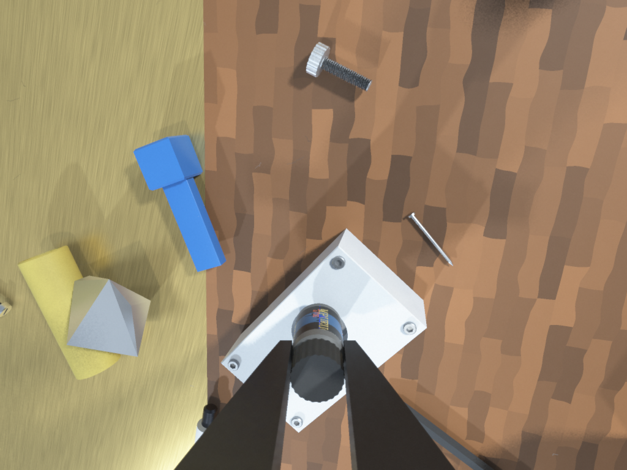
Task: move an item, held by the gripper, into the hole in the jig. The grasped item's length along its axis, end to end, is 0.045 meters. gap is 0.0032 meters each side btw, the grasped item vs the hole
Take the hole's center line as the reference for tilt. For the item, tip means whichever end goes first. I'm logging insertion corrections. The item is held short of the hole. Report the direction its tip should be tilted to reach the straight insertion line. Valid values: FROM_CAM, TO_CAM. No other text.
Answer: TO_CAM
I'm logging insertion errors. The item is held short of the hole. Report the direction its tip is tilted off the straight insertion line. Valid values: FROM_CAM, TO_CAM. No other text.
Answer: FROM_CAM
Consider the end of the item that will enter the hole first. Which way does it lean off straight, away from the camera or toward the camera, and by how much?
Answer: Away from the camera, 4°
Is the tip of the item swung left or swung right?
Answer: It's swung left.
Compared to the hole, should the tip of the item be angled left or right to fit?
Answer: Right.
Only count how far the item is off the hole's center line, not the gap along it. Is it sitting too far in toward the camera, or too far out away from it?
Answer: Too far in toward the camera
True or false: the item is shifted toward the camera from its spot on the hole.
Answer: True
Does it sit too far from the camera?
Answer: No.
